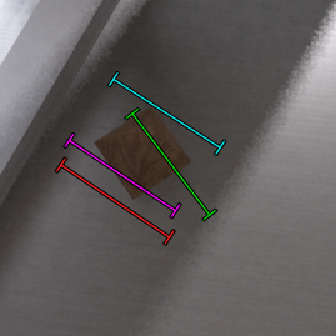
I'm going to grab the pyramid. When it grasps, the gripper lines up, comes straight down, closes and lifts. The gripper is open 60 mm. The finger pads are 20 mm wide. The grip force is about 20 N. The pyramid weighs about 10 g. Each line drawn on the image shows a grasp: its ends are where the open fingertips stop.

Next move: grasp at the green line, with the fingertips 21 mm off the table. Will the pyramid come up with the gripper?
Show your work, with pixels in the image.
Open fingertips: [132, 113] and [209, 214]
Way in: clear.
The fingers overlap it by 15 mm from their tips.
Width at the pads: 16 mm
Once gripped, the pads press on it about 25° from head-on.
Weight: about 10 g
Center of mass: [143, 146], 1 mm horizontally from the middle of where it's gripped
The pads can hold that.
Answer: Yes
